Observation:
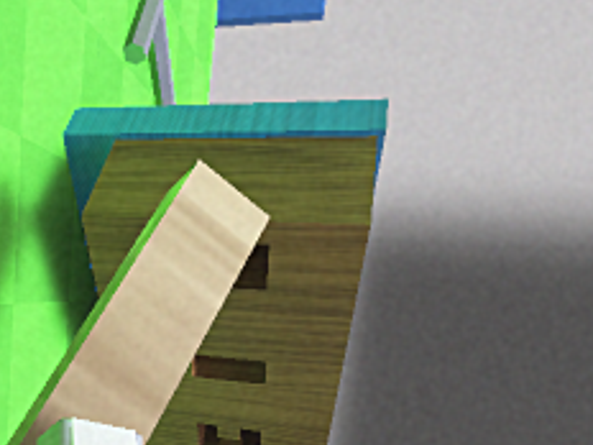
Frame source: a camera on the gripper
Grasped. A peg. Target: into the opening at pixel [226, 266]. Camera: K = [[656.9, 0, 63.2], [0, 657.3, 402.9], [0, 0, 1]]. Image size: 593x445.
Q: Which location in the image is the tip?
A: (216,204)
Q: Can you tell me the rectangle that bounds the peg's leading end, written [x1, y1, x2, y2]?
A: [166, 159, 270, 245]
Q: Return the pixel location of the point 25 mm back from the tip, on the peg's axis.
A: (161,297)
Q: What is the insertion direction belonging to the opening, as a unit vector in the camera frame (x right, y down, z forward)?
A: [0.30, -0.79, 0.54]
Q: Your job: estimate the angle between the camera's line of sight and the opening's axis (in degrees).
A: 42
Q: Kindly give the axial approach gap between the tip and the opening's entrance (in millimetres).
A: 6.3
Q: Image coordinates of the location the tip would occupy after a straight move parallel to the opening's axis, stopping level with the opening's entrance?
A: (221,185)
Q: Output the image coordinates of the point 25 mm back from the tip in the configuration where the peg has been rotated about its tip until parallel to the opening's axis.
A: (192,292)
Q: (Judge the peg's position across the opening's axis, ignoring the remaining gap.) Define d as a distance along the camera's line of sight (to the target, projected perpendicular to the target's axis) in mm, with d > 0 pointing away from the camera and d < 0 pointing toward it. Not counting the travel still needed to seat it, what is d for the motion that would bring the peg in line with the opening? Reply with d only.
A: 20.8
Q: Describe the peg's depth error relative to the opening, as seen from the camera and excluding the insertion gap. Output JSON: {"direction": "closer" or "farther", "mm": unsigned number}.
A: {"direction": "closer", "mm": 20.8}
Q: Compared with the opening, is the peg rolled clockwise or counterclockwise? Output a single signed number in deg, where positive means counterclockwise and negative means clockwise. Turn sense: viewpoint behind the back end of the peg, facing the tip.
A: -38
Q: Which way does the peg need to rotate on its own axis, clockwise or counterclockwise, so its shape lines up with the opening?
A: Counterclockwise
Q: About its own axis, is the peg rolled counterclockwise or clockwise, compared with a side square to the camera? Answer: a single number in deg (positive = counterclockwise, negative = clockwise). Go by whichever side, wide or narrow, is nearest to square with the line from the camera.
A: -13
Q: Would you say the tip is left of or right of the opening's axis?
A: Left
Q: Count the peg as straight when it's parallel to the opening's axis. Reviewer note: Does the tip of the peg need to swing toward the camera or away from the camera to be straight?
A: The tip needs to swing 9° away from the camera.
